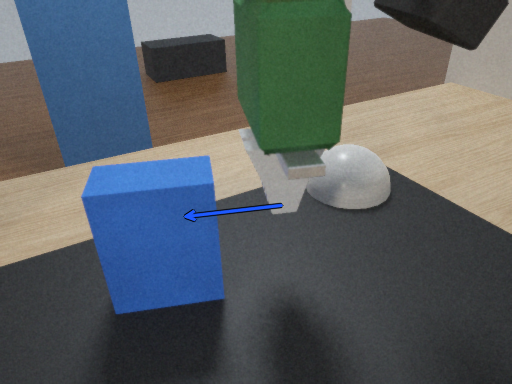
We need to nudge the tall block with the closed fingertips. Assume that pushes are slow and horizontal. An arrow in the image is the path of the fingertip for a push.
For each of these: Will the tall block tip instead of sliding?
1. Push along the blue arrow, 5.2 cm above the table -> No
